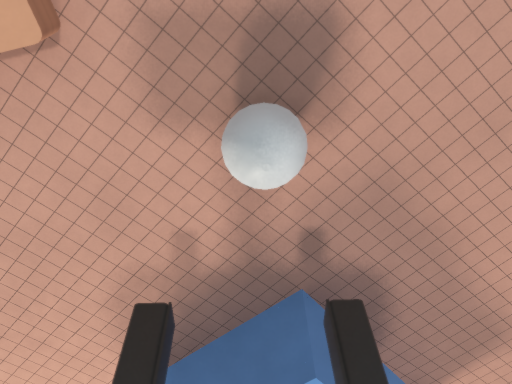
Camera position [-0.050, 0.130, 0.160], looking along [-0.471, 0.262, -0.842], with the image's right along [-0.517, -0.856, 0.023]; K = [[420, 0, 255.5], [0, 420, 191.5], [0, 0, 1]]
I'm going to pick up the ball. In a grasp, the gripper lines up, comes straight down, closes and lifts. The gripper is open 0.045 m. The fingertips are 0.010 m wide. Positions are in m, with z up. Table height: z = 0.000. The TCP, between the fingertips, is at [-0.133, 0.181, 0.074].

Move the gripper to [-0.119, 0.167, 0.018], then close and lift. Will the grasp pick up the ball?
Yes

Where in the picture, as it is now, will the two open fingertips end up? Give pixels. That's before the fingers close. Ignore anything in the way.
[200, 164] and [317, 163]

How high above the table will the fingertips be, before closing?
0.018 m
